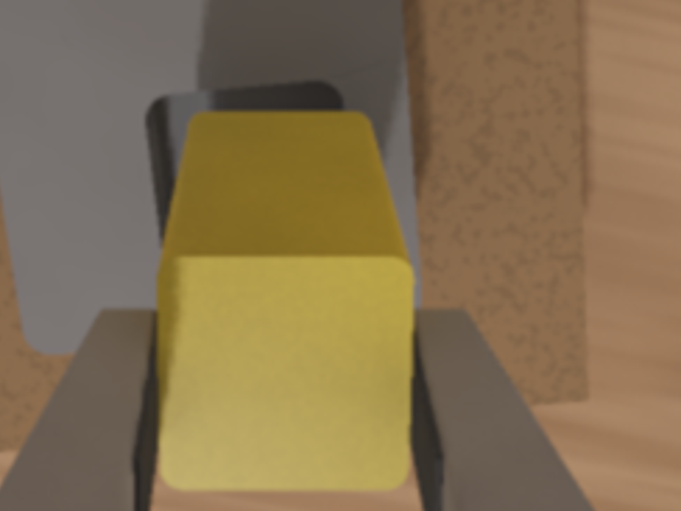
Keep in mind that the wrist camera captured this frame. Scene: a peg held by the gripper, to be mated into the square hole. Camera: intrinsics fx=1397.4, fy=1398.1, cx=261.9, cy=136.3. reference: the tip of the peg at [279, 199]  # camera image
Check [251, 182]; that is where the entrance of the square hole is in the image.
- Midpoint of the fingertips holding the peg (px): [283, 344]
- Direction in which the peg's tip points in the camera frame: [0.00, -0.26, 0.97]
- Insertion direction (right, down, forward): [0.00, -0.30, 0.95]
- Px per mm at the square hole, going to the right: 7.9
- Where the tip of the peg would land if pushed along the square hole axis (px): [278, 179]
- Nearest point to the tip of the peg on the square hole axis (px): [251, 202]
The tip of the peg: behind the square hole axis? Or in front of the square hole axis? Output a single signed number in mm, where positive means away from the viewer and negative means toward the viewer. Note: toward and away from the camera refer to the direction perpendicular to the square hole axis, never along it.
-0.4
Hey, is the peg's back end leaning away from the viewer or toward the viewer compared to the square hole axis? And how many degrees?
Toward, 2°
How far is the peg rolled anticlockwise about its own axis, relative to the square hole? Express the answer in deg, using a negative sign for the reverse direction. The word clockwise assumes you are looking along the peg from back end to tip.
-6
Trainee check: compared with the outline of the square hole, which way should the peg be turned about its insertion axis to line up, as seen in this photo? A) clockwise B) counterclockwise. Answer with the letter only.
B
